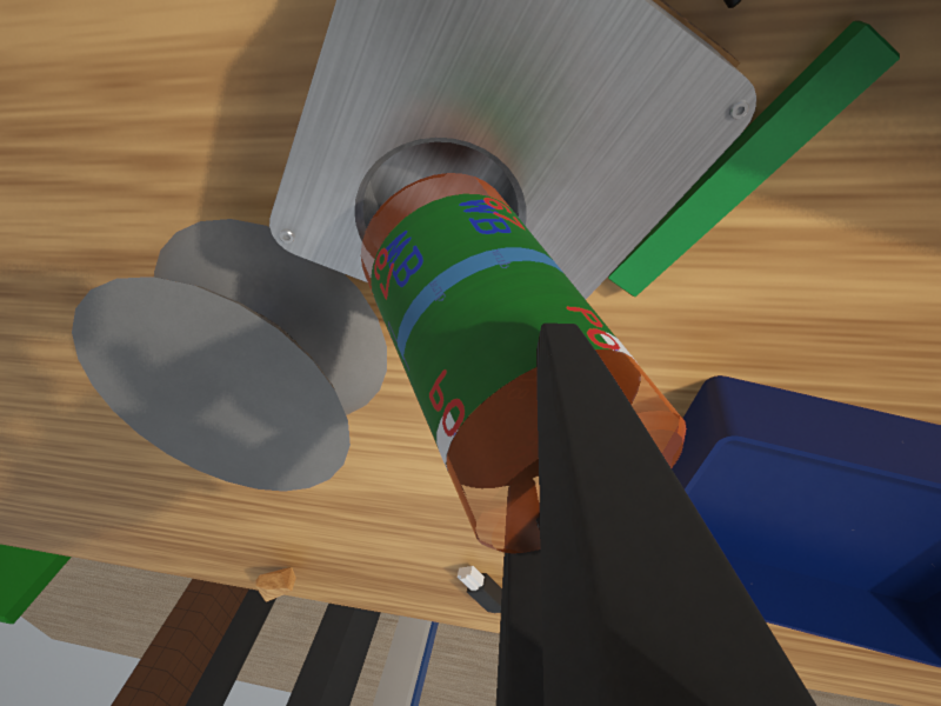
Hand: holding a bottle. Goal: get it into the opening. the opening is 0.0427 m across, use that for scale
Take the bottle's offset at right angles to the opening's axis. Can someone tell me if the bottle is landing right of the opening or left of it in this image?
It's landing left of it.
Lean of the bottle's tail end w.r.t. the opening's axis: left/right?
Right
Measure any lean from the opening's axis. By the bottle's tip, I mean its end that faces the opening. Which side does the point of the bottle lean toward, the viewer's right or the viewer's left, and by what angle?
The viewer's left, 21°
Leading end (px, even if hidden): (435, 242)
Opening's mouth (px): (441, 222)
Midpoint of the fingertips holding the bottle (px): (535, 422)
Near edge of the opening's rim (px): (443, 145)
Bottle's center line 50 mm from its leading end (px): (521, 384)
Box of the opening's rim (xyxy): [362, 146, 518, 282]
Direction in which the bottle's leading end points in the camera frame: [-0.38, -0.70, 0.60]
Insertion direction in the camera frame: [-0.03, -0.73, 0.68]
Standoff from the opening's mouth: 10.0 mm
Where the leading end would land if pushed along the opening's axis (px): (436, 221)
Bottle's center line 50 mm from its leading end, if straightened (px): (431, 393)
